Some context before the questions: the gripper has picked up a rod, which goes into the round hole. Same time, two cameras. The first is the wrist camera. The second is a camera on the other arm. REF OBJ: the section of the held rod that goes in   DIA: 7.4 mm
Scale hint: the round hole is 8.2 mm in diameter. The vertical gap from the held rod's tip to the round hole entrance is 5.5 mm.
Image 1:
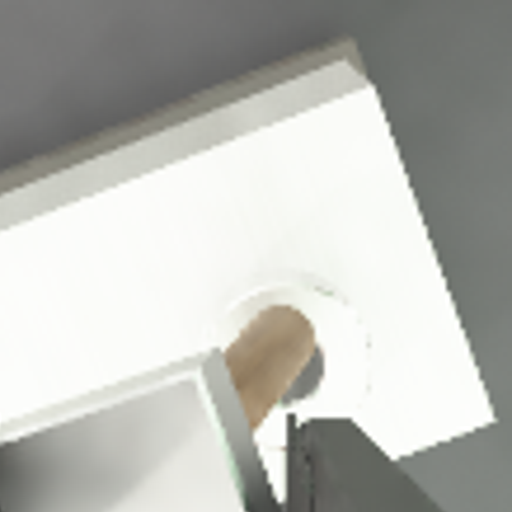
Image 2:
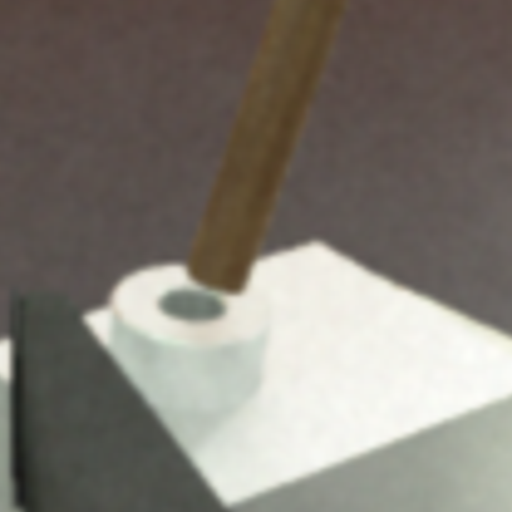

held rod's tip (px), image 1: (281, 339)
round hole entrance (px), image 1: (287, 367)
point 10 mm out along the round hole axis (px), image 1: (293, 387)
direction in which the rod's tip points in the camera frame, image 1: [0.21, -0.24, 0.95]
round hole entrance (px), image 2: (191, 302)
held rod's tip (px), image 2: (216, 278)
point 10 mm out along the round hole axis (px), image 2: (199, 227)
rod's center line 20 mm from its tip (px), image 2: (270, 120)
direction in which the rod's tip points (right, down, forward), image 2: [-0.24, 0.85, 0.46]
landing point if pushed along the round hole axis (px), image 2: (211, 320)
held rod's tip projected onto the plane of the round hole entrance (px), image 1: (278, 329)
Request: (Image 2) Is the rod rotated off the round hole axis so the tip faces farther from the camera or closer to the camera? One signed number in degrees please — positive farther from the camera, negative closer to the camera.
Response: -4
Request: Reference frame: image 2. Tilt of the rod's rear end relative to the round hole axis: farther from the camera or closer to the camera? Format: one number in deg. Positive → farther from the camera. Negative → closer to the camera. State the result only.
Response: 4
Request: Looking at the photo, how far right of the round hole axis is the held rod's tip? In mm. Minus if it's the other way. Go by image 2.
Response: 2.5
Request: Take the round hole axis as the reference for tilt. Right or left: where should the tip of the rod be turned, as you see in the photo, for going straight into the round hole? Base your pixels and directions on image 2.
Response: right
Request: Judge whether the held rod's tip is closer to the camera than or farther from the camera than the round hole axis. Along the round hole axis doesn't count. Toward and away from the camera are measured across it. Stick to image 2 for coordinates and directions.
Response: closer
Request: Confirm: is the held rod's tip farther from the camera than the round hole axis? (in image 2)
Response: no
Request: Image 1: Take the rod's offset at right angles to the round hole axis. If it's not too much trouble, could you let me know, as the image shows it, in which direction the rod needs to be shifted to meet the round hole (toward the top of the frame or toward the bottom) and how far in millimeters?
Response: Toward the bottom of the frame, 4.3 mm
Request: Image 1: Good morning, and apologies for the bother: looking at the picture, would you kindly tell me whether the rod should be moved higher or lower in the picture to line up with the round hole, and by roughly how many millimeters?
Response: Lower, by 4.3 mm
